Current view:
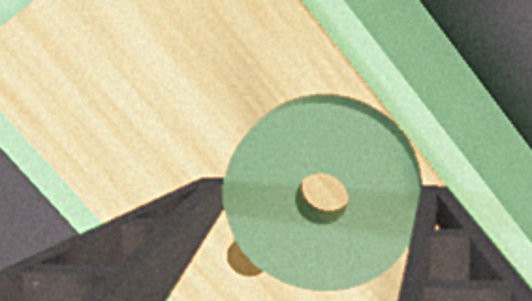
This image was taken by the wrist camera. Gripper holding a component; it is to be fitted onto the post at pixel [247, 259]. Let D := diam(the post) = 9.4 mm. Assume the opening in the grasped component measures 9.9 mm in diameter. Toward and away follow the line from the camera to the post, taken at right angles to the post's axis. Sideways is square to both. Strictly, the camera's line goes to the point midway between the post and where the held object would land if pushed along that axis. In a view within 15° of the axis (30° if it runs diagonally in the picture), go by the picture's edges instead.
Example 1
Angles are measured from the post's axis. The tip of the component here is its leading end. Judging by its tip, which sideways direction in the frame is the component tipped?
Right

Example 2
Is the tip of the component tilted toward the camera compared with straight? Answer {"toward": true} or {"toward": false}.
{"toward": false}

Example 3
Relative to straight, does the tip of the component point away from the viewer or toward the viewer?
away

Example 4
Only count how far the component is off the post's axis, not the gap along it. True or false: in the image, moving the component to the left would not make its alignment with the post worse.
True

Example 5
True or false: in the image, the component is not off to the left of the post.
True

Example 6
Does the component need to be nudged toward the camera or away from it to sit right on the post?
Away from it

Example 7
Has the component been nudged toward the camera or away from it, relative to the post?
Toward it

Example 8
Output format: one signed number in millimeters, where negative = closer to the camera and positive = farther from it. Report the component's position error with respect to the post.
-29.7
